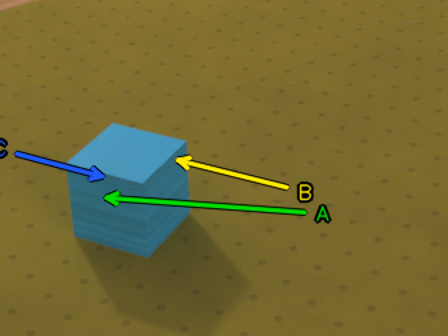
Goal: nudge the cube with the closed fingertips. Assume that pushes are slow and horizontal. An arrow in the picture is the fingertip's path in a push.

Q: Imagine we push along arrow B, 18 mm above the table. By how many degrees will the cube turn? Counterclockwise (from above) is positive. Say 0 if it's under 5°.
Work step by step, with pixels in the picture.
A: The push goes from [287, 187] to [178, 160].
In the picture, it goes mostly left.
The center of mass is at [129, 188]. Projected to the push's height, it's at [128, 173].
The push's line passes above the center of mass.
Pushing left, above the center of mass, turns it counterclockwise.
Answer: 37
